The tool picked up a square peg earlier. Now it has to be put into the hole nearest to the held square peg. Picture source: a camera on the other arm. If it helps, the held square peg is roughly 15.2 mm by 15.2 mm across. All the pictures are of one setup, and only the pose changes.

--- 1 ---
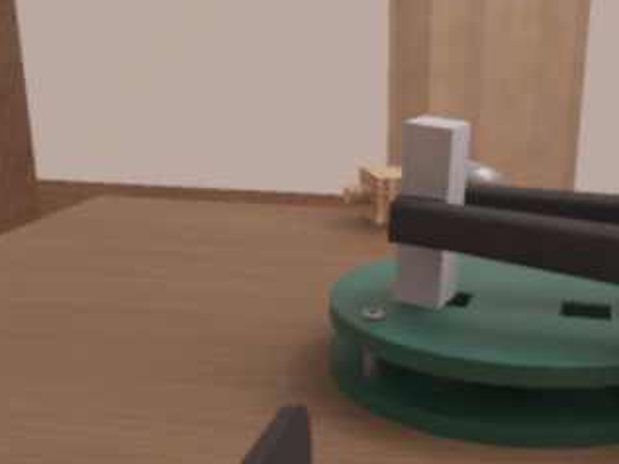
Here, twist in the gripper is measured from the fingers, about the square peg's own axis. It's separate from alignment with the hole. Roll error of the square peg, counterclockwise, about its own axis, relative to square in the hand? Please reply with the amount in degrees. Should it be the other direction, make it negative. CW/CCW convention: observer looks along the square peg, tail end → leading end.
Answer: -10

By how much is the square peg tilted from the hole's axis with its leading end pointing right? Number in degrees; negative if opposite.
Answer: -2

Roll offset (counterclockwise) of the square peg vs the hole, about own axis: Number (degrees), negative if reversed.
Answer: -11
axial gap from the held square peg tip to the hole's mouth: 1 mm

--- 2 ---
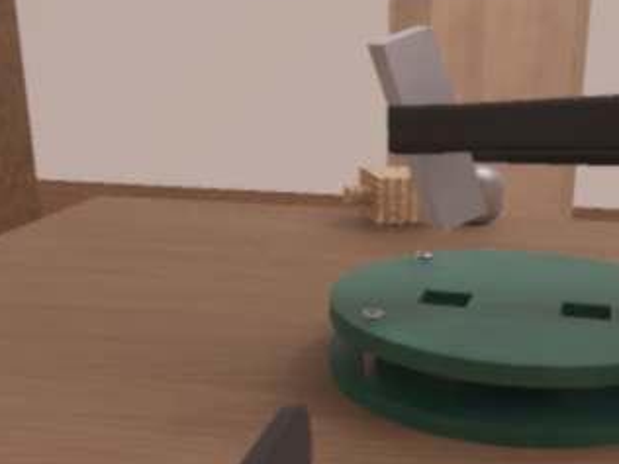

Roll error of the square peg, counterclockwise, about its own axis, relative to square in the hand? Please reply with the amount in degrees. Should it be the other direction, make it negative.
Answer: +23

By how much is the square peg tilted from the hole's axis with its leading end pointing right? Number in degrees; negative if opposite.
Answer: +19

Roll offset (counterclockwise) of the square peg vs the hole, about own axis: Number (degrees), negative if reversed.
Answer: +32
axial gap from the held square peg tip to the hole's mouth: 28 mm

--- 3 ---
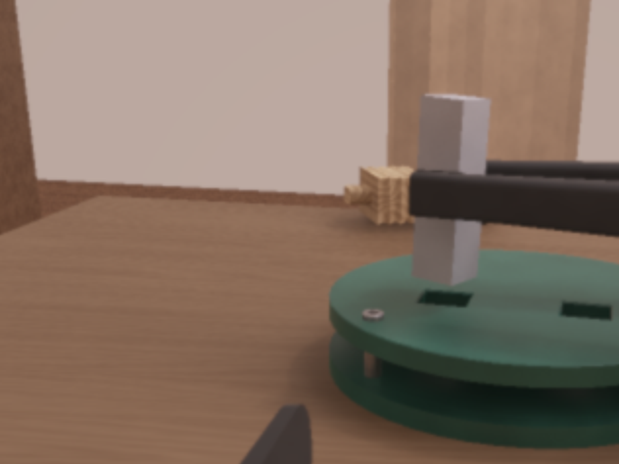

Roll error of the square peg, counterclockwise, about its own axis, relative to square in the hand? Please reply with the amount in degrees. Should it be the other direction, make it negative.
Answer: -24

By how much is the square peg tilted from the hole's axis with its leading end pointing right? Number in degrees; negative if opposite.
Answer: -1

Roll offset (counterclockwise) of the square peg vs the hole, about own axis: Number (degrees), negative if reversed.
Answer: -24
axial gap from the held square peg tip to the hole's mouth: 8 mm

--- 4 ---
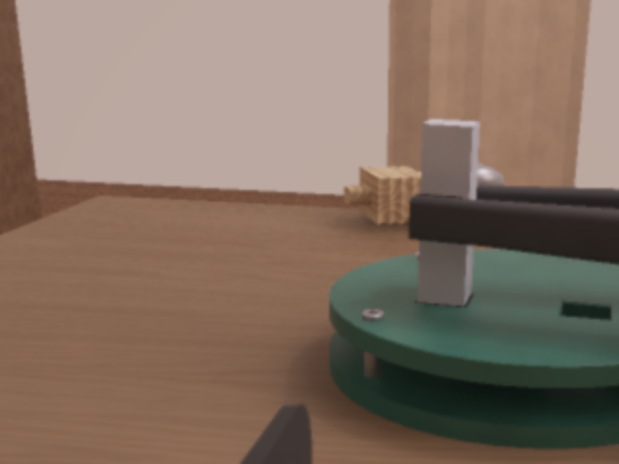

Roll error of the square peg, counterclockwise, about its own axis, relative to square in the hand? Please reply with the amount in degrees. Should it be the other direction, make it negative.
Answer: 0

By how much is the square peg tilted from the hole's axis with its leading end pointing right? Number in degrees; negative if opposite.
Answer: 0

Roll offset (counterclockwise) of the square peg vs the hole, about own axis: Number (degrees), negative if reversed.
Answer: 0
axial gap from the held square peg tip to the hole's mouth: 0 mm

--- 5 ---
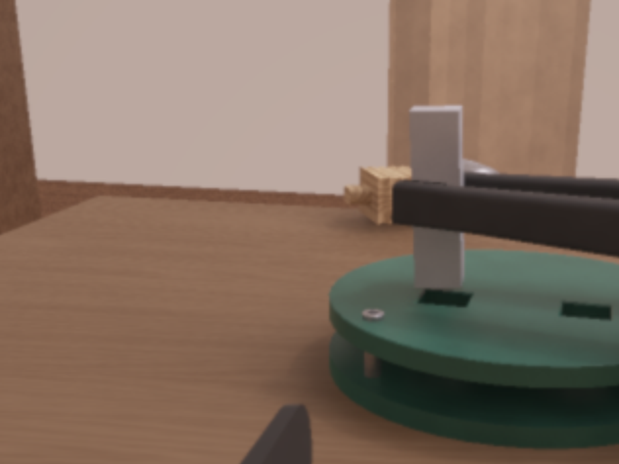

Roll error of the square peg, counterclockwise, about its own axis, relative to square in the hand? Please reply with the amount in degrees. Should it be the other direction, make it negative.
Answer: +12

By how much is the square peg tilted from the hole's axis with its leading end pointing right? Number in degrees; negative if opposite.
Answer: +3

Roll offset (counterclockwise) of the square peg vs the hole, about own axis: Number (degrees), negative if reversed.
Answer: +5
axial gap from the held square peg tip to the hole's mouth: 4 mm

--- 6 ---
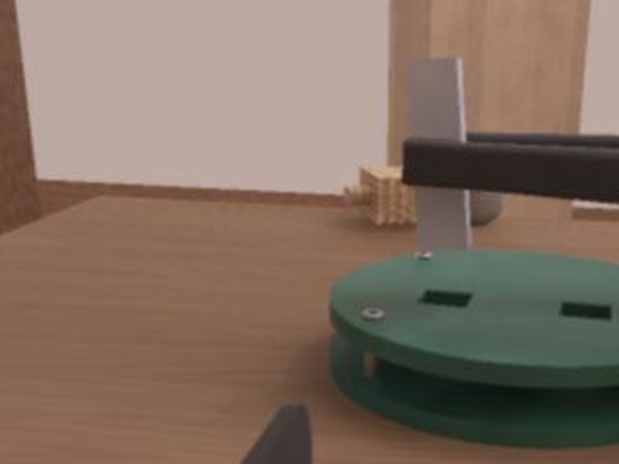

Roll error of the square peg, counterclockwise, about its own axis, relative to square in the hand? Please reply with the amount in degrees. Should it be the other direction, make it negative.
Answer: 0

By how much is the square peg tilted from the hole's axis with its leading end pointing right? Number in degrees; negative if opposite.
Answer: +6

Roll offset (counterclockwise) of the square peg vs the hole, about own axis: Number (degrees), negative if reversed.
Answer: +5
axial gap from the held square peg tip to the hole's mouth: 19 mm

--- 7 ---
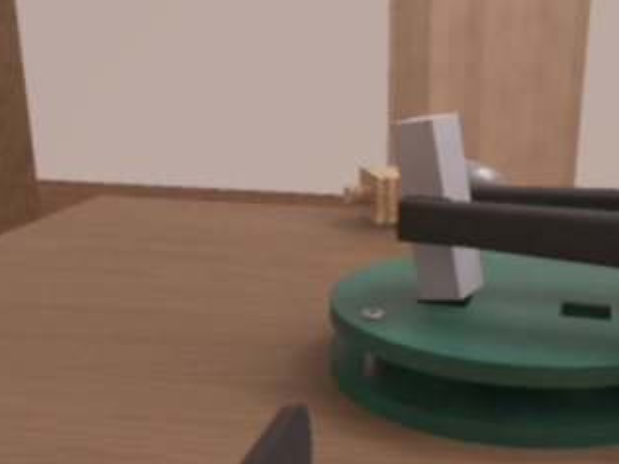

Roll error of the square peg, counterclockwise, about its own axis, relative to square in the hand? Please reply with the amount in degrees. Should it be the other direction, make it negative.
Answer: -21

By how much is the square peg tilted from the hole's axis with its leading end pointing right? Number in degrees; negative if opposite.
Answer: +11

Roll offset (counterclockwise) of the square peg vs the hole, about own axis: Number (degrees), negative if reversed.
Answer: -21
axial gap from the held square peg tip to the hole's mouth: 2 mm

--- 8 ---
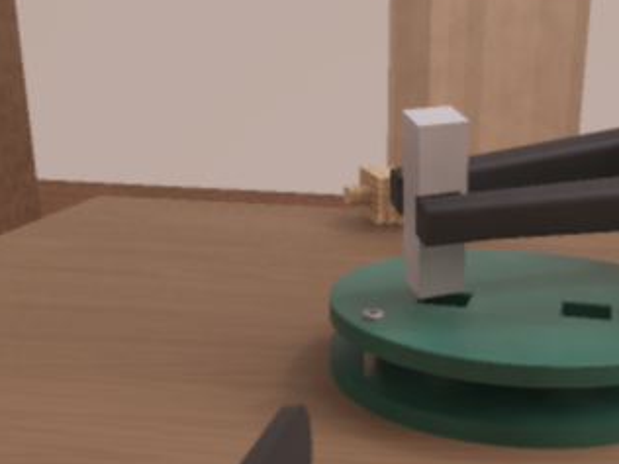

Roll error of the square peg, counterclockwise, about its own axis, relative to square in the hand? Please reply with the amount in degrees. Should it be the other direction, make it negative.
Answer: 0

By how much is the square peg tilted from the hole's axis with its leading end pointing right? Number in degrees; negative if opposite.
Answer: +1

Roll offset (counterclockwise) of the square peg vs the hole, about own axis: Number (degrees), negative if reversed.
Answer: +31
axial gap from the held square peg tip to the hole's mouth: 4 mm
